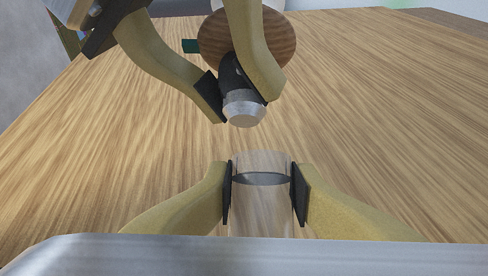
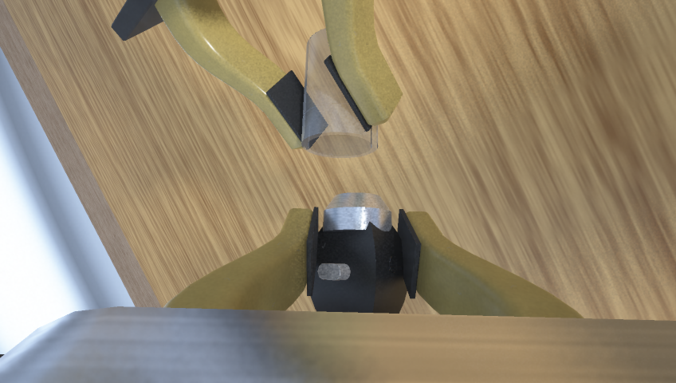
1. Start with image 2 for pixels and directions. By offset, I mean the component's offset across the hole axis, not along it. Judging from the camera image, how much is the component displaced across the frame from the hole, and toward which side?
6.0 mm toward the right
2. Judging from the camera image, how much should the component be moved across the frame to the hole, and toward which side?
6.0 mm toward the left
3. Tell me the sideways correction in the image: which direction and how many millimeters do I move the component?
Left, 6.0 mm
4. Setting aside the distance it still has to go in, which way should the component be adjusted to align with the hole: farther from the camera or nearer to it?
Farther
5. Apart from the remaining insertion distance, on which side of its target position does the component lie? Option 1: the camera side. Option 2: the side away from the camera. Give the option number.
1
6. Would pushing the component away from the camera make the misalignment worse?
No
